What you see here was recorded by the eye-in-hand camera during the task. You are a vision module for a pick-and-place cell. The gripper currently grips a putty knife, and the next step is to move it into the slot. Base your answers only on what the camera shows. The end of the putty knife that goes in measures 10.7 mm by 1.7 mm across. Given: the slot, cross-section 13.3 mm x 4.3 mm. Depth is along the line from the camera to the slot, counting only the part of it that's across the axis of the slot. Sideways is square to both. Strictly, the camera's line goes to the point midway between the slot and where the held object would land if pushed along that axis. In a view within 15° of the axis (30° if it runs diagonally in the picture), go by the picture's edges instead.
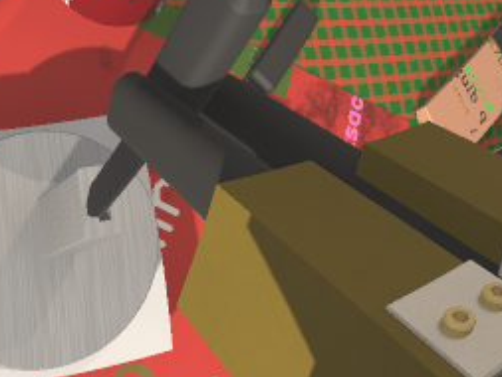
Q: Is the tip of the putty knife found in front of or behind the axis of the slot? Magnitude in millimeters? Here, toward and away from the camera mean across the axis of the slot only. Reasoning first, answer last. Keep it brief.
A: Tip at (88, 210), slot at (102, 200)
Gap along the axis ≈ 0.7 mm
Pushed straight in, it lands at (87, 210)
Its miss has a component of 18.0 px toward the viewer
Scale that way ≈ 3.07 px/mm
Offset = 18.0 / 3.07 = 5.9 mm
Answer: 5.9 mm in front

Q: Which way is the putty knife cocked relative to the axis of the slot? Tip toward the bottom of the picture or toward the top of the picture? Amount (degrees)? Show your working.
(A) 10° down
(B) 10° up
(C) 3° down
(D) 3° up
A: Tip at (88, 210)
50 mm back along its center line: (143, 136)
If it were straight, that would be at (159, 166)
The difference has a component of 33.8 px toward the top of the picture
At about 3.83 px/mm, that's 33.8 / 3.83 = 8.8 mm
Its back end leans asin(8.8 / 50) = 10° that way, so its tip points toward the bottom of the picture
Answer: A

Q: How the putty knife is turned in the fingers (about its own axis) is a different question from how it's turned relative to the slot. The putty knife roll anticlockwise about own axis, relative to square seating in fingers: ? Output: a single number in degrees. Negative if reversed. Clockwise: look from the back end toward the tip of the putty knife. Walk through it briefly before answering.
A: Across its tip, its midline runs from (87, 204) to (89, 216)
Square in the fingers, that would run from (87, 204) to (89, 216)
So it's rolled about 0°
Answer: 0

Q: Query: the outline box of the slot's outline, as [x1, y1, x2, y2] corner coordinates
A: [93, 179, 111, 221]

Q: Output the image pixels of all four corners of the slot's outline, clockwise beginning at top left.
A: (93, 181), (105, 179), (111, 219), (99, 221)
